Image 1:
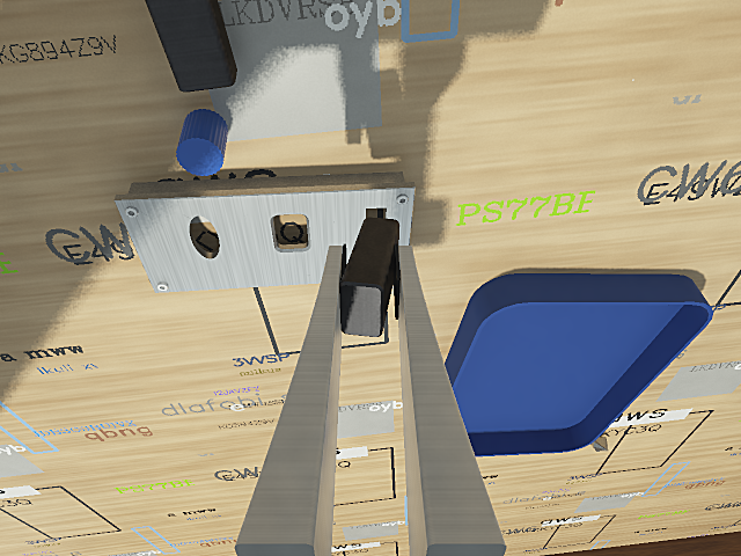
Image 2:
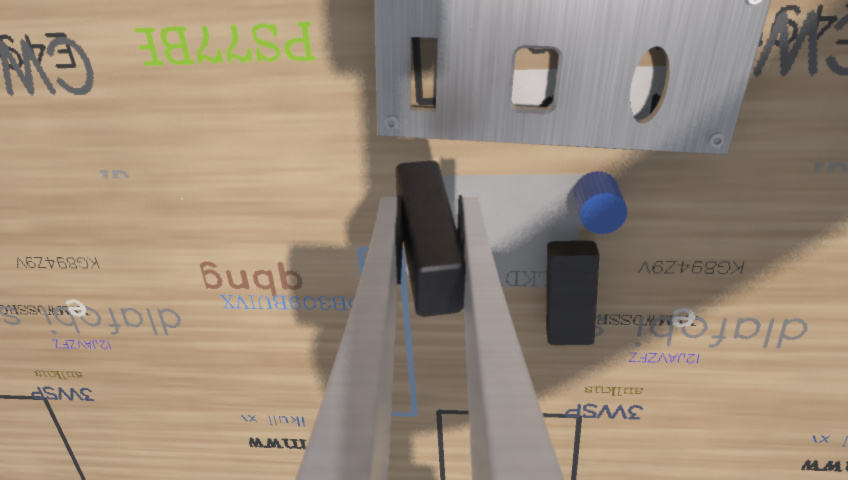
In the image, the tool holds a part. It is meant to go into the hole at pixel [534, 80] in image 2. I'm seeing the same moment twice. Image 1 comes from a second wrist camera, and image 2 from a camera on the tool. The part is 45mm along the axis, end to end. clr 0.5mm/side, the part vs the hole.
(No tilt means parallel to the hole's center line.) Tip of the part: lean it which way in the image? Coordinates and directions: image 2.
Right

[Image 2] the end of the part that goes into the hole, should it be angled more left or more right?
right

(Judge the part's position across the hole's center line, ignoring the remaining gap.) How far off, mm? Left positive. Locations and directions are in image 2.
35 mm

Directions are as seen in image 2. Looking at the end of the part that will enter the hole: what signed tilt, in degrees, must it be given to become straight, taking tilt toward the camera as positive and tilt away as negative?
-15°

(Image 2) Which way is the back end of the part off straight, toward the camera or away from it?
Away from the camera, by 15°.

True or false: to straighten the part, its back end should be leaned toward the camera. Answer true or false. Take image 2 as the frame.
true

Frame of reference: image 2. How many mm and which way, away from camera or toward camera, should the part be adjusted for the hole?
26 mm toward the camera.
